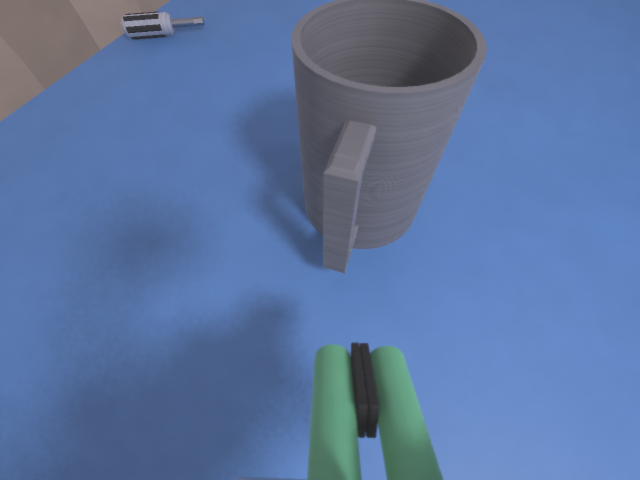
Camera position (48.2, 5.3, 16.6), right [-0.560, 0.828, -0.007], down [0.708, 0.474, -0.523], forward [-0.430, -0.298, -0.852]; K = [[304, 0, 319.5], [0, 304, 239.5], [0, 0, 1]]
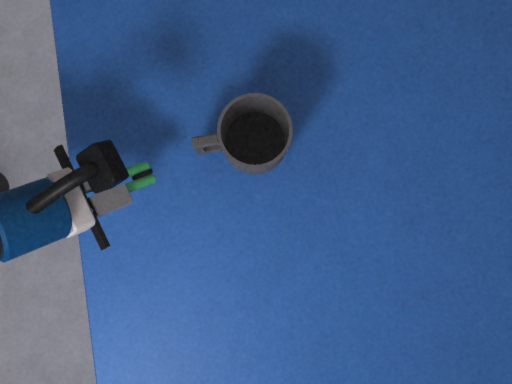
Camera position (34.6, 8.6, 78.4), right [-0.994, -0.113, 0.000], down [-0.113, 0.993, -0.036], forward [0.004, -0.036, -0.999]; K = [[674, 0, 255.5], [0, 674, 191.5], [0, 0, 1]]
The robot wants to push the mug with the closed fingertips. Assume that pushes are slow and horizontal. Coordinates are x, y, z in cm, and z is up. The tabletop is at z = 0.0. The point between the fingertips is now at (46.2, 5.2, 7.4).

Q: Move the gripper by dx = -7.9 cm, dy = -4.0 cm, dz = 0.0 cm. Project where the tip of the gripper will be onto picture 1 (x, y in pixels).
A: (370, 145)

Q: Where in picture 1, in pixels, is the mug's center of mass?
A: (365, 157)

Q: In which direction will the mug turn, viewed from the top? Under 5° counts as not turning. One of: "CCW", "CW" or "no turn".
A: no turn
